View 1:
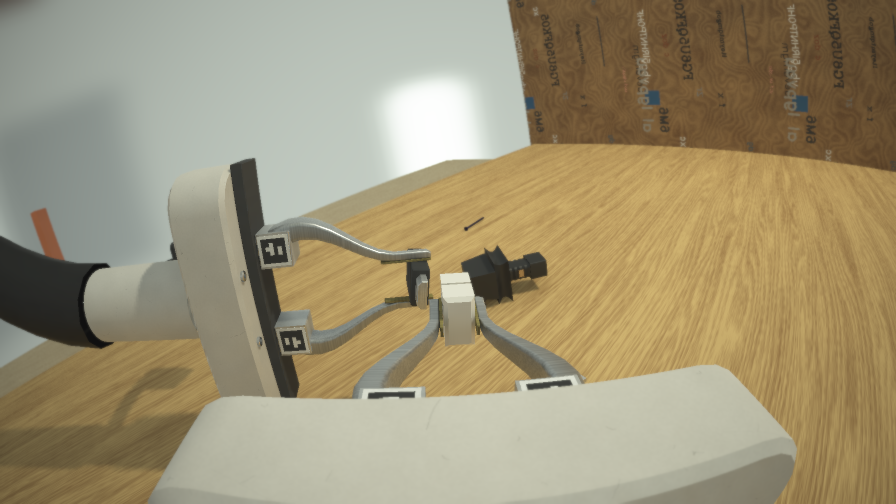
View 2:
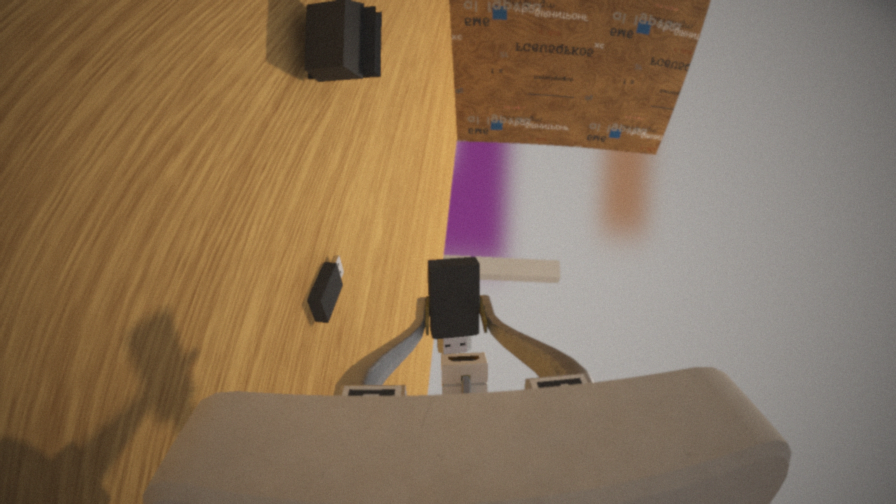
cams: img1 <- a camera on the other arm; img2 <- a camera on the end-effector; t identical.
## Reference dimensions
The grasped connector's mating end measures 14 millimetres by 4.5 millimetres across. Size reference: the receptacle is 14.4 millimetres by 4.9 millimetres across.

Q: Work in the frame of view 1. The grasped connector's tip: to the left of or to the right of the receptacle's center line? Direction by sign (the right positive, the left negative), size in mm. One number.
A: -14.0
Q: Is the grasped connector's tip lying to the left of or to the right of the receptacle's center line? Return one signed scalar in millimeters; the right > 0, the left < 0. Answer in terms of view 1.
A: -14.0
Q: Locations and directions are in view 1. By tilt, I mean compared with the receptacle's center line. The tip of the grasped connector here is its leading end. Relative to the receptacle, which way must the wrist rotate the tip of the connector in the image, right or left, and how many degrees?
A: Left, 5.9 degrees
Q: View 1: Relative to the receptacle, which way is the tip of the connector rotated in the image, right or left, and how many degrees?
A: Right, 5.9 degrees
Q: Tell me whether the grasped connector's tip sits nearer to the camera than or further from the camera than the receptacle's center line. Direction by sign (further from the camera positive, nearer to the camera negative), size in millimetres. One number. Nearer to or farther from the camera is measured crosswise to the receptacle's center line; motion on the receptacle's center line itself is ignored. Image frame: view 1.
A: 4.3
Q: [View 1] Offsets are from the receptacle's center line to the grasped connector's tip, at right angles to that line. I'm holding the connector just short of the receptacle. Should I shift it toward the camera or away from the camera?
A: I should shift it toward the camera.
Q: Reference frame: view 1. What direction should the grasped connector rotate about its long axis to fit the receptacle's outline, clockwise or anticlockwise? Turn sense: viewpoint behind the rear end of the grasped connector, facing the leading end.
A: Clockwise
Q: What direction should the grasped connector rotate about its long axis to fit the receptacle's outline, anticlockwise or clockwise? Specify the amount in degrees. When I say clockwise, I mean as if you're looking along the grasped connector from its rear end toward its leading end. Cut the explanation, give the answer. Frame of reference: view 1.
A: 6.1° clockwise
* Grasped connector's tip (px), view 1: (422, 296)
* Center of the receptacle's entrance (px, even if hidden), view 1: (454, 295)
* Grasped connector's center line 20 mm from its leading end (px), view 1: (418, 279)
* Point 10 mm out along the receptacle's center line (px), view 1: (452, 286)
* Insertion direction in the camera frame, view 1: [0.07, 0.35, -0.94]
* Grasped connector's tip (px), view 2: (454, 350)
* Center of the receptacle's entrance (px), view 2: (463, 358)
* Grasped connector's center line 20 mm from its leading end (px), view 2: (453, 308)
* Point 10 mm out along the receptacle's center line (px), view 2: (463, 339)
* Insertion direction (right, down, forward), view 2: [0.02, 0.97, 0.26]
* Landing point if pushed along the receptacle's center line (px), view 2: (454, 374)
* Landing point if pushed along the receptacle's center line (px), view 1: (422, 308)
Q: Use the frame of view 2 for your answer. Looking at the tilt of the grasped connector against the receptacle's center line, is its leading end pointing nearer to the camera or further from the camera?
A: Further
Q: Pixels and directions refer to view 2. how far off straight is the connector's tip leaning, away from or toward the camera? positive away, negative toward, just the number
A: +5.9°
